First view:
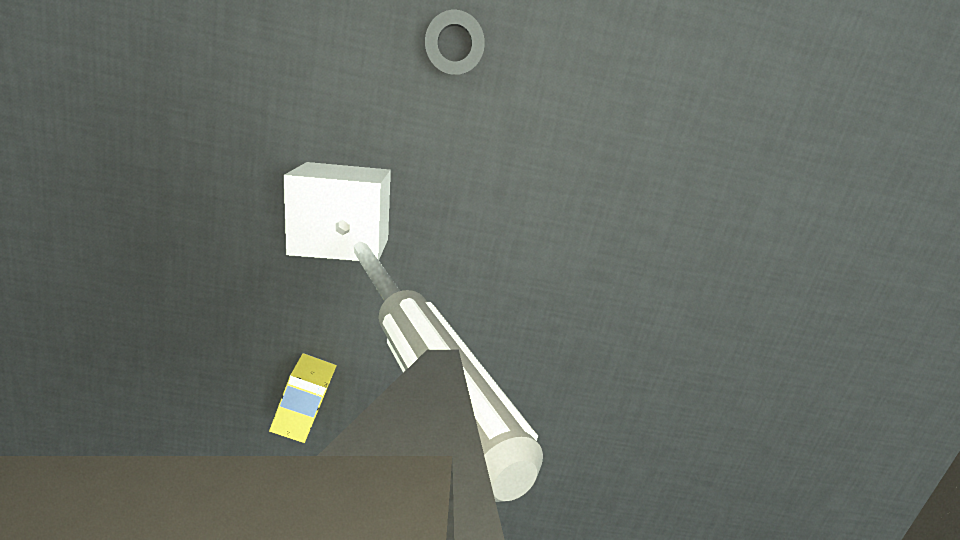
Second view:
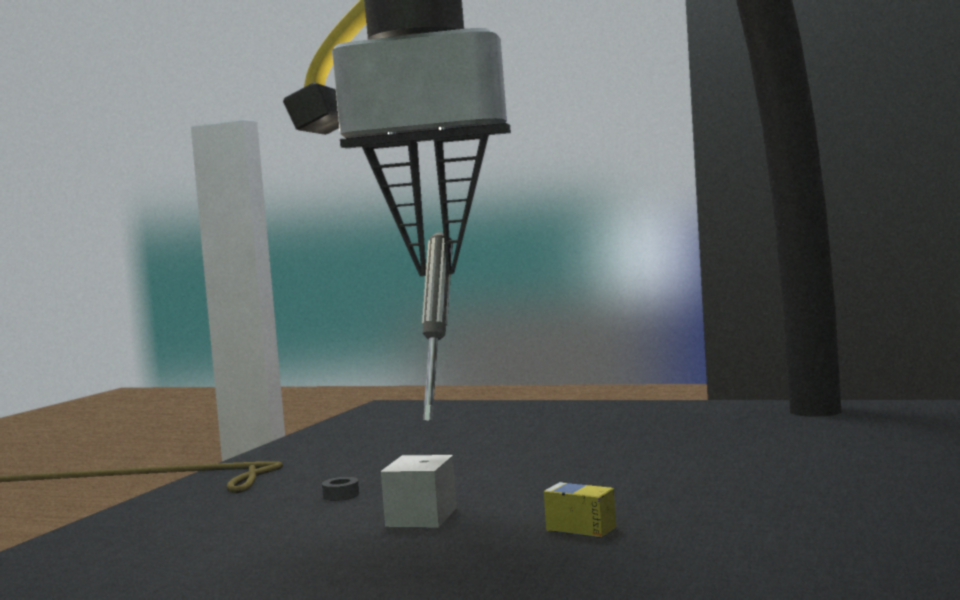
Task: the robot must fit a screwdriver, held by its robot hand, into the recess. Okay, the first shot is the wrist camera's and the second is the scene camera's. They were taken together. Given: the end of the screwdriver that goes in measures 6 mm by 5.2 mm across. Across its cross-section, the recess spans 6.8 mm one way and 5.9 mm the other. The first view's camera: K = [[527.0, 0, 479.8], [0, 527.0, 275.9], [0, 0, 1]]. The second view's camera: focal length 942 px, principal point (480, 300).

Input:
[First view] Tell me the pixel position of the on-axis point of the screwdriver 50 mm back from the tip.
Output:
(396, 301)

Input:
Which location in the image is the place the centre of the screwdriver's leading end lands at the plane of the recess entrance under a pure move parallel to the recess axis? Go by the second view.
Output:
(430, 456)

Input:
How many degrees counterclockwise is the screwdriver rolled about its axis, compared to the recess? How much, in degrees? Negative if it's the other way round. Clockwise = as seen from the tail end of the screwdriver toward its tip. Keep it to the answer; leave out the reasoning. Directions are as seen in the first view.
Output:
5.6

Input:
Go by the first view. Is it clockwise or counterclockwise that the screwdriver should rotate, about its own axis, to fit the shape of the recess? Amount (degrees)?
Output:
clockwise, 5.6 degrees

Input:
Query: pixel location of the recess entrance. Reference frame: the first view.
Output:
(342, 228)

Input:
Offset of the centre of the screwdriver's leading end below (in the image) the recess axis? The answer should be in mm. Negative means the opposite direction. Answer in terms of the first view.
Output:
1

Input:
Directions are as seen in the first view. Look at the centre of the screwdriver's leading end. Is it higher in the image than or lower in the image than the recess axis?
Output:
lower

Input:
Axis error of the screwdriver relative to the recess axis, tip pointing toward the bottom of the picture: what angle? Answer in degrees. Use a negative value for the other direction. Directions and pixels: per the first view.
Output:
-3.5

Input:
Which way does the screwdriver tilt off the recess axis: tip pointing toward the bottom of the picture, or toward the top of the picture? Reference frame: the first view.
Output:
up

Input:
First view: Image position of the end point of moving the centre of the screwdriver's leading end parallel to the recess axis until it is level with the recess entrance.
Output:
(369, 231)

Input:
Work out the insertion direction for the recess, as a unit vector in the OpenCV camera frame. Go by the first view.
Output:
[-0.04, -0.36, 0.93]

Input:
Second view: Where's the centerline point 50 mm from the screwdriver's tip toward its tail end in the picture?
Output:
(433, 346)

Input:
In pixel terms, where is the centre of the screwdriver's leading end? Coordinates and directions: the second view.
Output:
(427, 420)

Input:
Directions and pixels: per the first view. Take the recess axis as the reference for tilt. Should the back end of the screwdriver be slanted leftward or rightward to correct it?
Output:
It should be slanted leftward.

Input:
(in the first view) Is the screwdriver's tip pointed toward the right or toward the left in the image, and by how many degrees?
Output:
Toward the left, 22.3°

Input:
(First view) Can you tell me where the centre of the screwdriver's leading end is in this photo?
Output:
(360, 247)

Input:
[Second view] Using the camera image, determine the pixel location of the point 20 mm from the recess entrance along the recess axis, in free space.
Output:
(422, 430)

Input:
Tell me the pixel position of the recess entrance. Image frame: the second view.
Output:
(424, 461)

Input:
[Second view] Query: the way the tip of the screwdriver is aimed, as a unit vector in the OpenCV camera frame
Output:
[-0.06, 0.95, -0.29]

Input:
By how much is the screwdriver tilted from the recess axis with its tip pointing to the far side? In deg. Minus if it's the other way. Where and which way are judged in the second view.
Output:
-21.0

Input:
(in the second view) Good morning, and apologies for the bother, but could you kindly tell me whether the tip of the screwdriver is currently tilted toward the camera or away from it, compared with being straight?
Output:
Toward

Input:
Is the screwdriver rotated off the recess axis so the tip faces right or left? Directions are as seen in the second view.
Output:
left

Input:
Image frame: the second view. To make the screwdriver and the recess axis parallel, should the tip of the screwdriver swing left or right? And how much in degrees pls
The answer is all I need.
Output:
right, 8.6 degrees
